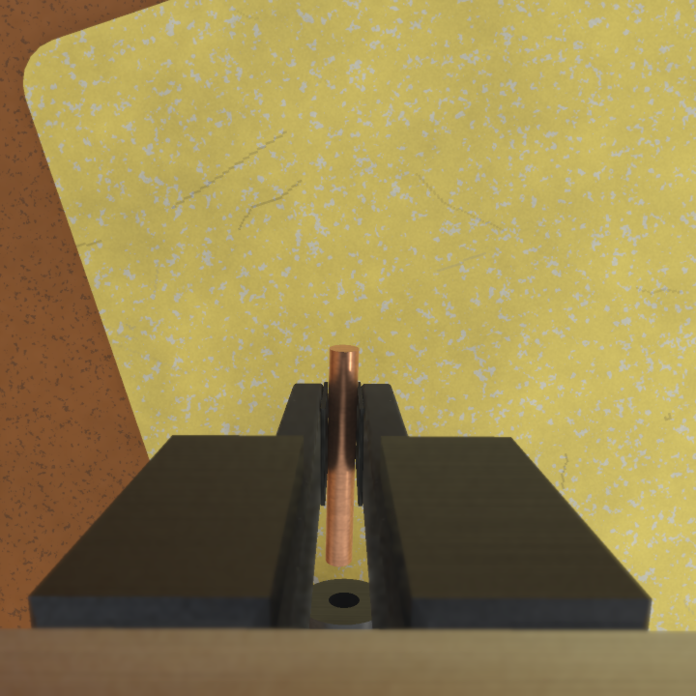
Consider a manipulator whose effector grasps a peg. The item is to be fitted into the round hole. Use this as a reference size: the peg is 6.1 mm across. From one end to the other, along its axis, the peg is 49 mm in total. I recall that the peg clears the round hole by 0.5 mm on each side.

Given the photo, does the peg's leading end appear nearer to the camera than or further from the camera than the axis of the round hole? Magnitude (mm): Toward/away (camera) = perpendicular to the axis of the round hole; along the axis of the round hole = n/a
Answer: Further, 0.7 mm
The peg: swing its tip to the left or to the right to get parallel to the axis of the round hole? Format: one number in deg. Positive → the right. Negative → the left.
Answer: 1
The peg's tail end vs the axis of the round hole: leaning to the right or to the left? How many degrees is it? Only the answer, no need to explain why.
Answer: Right, 1°
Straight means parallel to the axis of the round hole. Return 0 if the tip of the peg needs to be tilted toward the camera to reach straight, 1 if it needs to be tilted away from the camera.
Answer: 0
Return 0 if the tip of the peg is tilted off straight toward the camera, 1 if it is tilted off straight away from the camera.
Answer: 1
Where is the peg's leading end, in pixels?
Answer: (338, 558)
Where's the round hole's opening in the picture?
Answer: (344, 600)
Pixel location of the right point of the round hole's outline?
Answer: (359, 600)
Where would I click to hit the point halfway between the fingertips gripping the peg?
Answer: (342, 423)
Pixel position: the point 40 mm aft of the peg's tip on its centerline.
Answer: (343, 389)
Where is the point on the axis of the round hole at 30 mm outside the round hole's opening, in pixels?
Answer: (344, 469)
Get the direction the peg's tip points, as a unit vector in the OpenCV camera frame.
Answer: [-0.03, 0.97, 0.26]
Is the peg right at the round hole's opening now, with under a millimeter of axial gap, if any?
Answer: No
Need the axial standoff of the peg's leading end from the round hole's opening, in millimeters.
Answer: 9.3 mm
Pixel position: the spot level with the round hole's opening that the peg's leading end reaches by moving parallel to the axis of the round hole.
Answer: (338, 598)
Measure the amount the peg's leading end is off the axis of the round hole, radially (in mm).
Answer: 1.4 mm
